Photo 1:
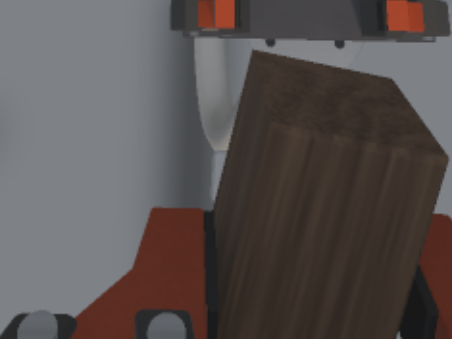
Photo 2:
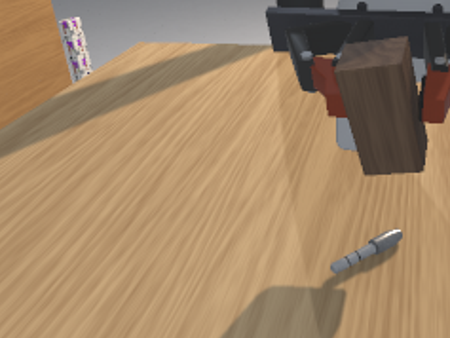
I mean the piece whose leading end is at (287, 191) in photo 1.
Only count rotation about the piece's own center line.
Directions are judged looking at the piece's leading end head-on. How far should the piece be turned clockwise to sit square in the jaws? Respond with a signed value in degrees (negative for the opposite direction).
11
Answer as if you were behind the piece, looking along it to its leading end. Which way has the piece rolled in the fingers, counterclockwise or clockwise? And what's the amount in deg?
clockwise, 11 degrees
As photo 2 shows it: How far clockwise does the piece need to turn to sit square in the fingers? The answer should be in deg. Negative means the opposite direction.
11
